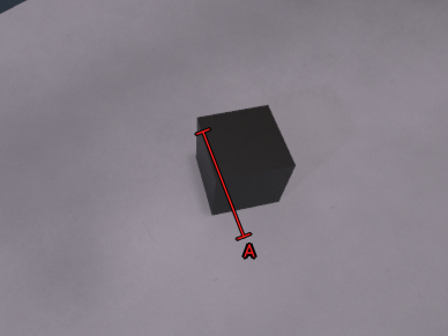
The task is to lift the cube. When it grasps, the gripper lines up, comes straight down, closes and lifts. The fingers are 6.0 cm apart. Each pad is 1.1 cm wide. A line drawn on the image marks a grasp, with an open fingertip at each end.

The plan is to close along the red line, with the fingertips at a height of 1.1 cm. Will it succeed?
Yes
